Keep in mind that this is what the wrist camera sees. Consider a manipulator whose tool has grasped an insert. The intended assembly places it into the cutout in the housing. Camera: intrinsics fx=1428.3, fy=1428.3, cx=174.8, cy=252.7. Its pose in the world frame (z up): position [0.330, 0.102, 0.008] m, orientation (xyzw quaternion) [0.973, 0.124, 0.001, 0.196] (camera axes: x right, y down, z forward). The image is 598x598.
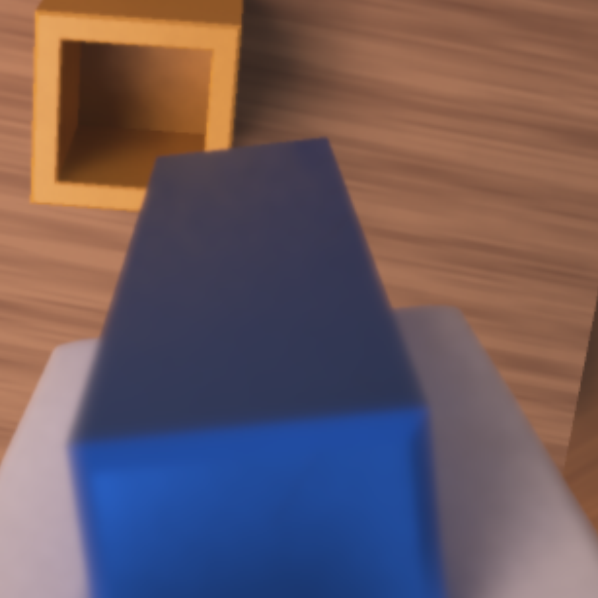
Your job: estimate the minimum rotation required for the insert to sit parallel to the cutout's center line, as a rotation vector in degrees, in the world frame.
[8, 2, 0]
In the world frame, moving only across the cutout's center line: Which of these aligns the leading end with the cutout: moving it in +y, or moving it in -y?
-y
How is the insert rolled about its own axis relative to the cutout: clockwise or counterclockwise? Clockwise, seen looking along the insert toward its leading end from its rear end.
counterclockwise
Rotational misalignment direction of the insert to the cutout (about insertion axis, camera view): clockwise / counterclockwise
counterclockwise
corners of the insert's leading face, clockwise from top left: (170, 164), (316, 147), (331, 289), (188, 304)
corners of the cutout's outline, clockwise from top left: (61, 40), (212, 51), (201, 193), (56, 182)
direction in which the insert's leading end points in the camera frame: [0.04, -0.24, 0.97]
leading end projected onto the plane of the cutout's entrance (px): (250, 129)
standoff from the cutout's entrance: 28.8 mm
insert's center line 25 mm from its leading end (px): (254, 304)
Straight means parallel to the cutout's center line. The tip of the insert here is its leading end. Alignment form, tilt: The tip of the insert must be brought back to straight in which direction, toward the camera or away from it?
The tip must be brought back 8° toward the camera.
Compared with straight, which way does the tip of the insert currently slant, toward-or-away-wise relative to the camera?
Away from the camera
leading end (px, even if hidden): (251, 227)
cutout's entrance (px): (132, 118)
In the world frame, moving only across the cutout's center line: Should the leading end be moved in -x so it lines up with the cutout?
yes
